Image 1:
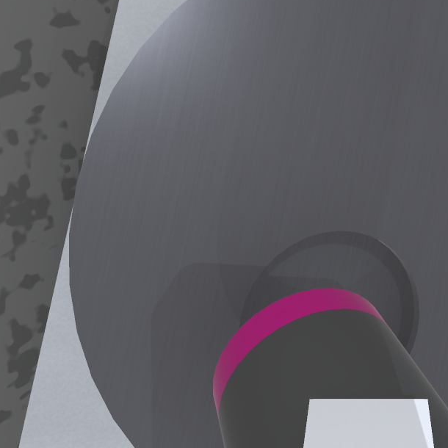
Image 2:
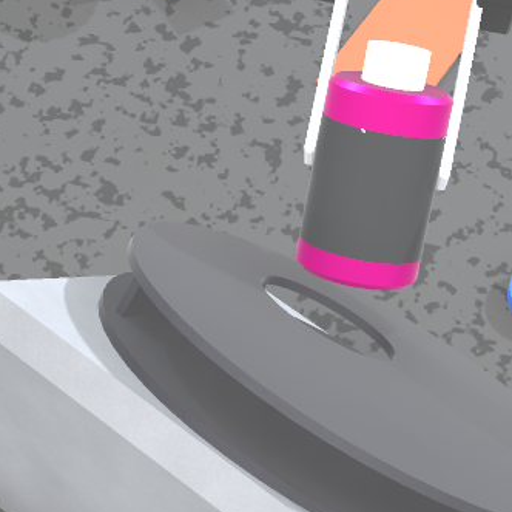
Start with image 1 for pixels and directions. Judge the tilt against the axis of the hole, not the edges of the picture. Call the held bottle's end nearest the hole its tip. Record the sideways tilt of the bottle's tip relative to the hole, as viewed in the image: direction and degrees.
Left, 5°

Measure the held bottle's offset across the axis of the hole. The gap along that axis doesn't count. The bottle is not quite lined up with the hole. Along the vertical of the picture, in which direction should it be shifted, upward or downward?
Upward

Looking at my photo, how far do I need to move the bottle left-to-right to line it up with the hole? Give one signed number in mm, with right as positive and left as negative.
+12.7 mm

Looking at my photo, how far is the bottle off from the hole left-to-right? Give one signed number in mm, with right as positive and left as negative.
-12.7 mm

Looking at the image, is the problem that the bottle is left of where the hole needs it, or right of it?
It's left of it.

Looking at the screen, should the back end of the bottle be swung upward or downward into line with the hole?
upward

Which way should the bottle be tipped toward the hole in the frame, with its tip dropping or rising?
dropping
